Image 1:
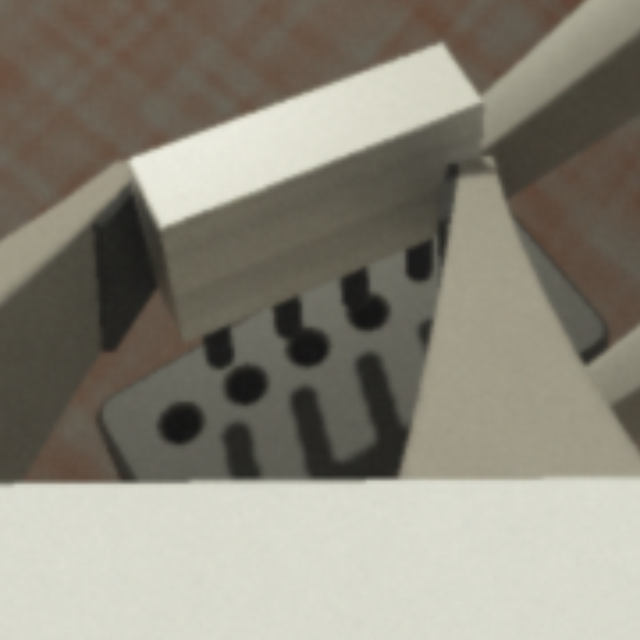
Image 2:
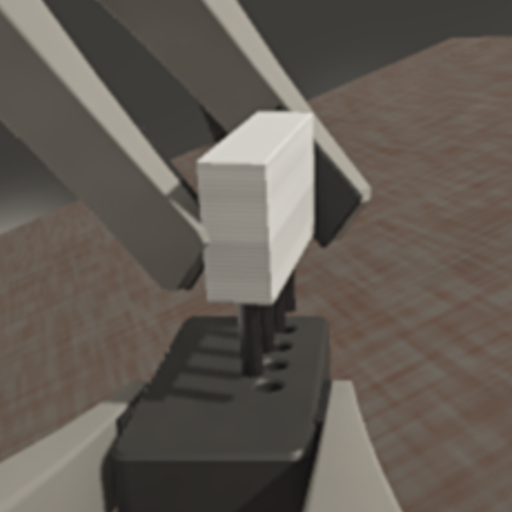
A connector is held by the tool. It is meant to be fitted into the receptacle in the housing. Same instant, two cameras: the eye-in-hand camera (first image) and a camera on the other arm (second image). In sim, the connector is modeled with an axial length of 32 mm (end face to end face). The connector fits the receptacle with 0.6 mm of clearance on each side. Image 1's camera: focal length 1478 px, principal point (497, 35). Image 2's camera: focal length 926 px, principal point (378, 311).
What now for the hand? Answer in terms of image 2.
Swing the connector's rear end 3° further from the camera, pivoting on its leading end. Turn it 7° anticlockwise, as seen from its rear end. Move the connector 1 mm to the right and 6 mm further from the camera. Then slide it straight in.

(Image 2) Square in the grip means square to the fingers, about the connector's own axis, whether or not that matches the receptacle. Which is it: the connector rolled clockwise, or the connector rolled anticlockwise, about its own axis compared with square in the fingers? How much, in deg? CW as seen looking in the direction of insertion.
Anticlockwise, 29°
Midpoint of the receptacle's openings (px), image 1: (277, 366)
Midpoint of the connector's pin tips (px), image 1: (322, 312)
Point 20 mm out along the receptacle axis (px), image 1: (257, 270)
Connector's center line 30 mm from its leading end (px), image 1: (310, 144)
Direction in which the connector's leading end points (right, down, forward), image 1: [-0.05, 0.67, 0.74]
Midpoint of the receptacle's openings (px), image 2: (276, 355)
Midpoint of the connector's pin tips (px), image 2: (270, 338)
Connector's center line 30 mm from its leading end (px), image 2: (261, 149)
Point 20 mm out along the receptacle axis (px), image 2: (271, 238)
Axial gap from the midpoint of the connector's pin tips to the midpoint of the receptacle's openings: 5 mm
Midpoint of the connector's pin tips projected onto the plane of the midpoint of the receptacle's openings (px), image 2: (272, 370)
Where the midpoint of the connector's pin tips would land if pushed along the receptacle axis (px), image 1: (326, 337)
